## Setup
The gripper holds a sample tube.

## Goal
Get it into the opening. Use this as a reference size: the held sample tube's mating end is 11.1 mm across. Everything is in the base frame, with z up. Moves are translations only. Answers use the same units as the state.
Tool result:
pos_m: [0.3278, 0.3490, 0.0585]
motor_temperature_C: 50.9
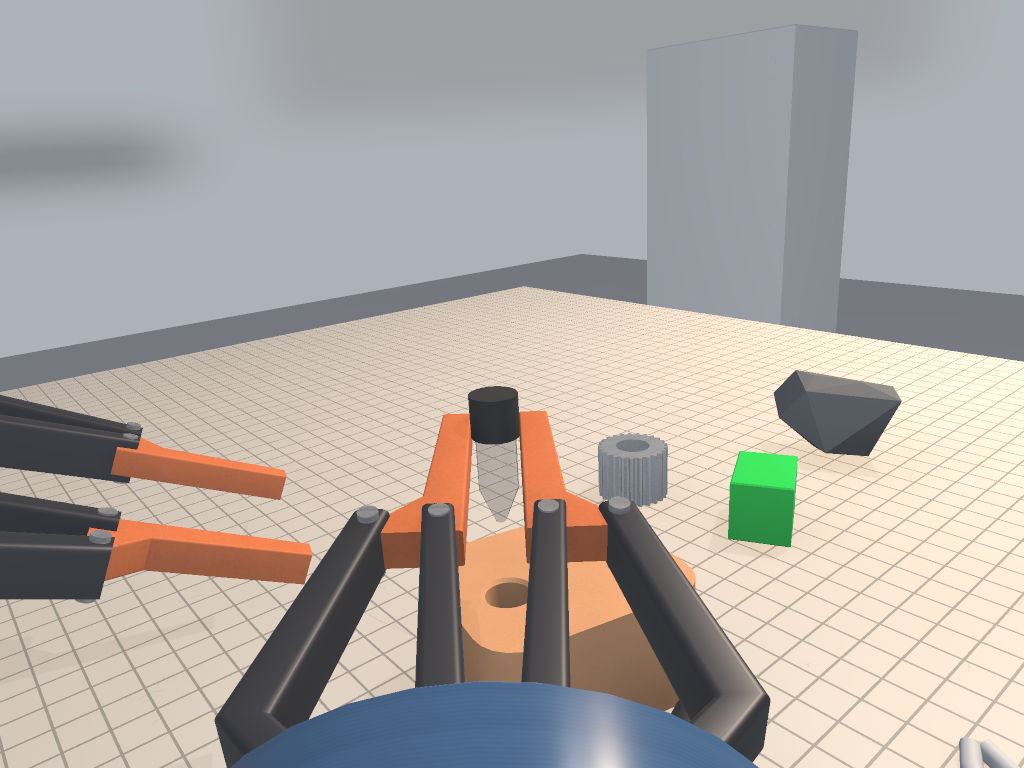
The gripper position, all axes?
[0.3278, 0.3490, 0.0585]
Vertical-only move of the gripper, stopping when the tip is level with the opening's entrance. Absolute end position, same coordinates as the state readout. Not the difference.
[0.3278, 0.3490, 0.0378]
